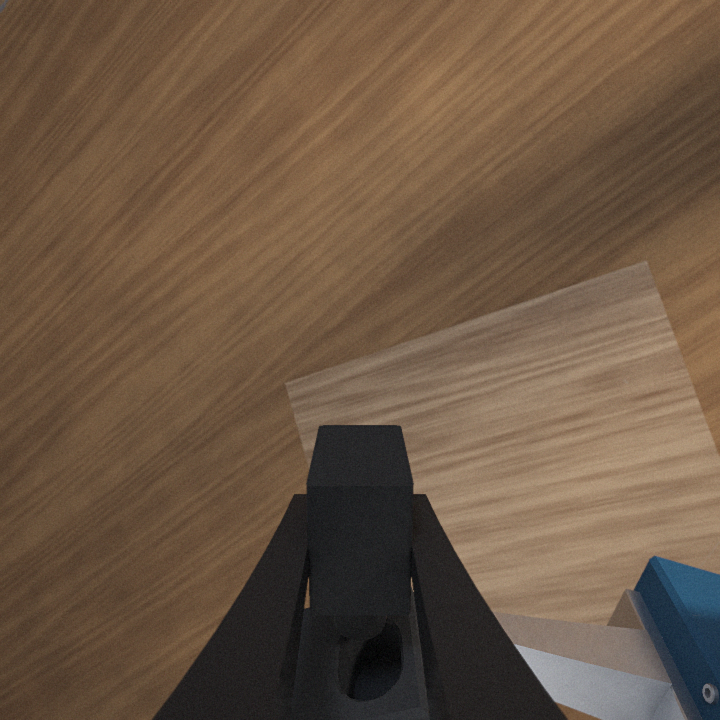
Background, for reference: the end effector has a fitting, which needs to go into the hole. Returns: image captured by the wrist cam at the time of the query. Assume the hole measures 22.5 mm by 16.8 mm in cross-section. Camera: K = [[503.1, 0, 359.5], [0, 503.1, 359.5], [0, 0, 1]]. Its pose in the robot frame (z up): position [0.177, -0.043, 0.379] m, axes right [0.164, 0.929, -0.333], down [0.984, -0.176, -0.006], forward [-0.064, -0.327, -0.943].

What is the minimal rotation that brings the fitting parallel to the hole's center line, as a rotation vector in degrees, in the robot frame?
[6, 11, 13]
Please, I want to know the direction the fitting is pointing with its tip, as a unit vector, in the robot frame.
[0.94, -0.25, -0.22]
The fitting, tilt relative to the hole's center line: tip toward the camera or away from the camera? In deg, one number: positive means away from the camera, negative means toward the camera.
-2
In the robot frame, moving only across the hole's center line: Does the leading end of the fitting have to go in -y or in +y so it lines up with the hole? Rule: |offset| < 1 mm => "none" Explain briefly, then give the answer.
Move right ≈ -1.9 mm, along [-0.22, 0.85, -0.48]
Move away from the camera ≈ -9.5 mm, along [-0.35, -0.53, -0.77]
y: -1.9 × 0.85 + -9.5 × -0.53 = 3.4 mm
Answer: +y
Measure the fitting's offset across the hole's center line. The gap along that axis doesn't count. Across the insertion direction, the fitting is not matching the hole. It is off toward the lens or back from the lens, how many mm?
Back from the lens, 9.5 mm.
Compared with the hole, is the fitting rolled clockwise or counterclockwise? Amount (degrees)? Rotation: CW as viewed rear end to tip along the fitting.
0 degrees
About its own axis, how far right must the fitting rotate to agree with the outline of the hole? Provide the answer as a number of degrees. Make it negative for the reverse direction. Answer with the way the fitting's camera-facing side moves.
0
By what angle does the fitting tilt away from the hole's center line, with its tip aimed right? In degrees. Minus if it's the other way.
-18
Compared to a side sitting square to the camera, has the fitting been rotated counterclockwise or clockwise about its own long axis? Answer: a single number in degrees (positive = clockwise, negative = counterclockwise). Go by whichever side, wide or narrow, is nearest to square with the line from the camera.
0
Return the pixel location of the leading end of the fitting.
(359, 614)
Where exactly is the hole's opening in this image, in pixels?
(368, 655)
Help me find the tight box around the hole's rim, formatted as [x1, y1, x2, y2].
[337, 618, 400, 698]
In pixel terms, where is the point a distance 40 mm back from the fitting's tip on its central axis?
(359, 479)
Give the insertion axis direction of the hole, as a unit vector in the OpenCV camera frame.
[0.29, 0.90, 0.33]
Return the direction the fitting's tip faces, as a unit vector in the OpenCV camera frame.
[0.00, 0.97, 0.23]
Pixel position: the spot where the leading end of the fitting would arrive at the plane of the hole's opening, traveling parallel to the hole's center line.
(364, 625)
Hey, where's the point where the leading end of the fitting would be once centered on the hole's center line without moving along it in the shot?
(363, 643)
